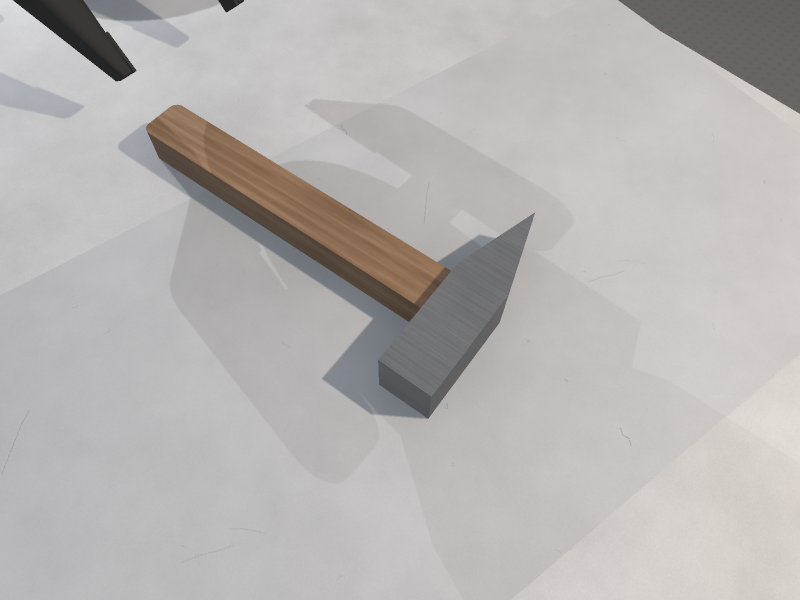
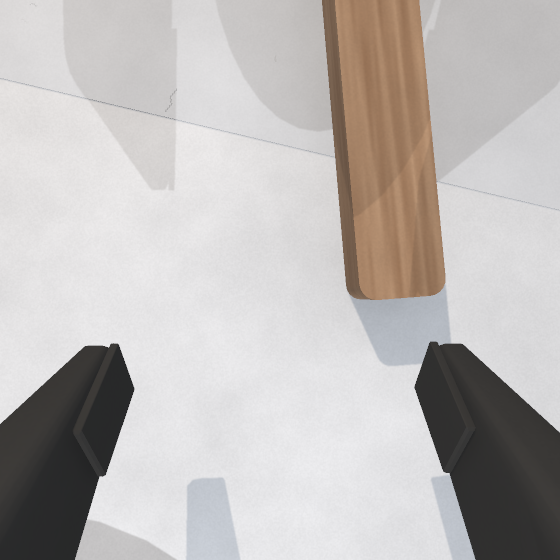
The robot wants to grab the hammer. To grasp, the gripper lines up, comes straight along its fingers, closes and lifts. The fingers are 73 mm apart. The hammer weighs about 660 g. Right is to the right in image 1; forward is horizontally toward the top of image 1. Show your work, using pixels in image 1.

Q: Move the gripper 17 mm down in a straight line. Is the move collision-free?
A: Path of the gripper's tip: [183, 40] to [191, 63]
Height above the table: 41 mm to 24 mm
Nothing is in the way.
Answer: Yes.
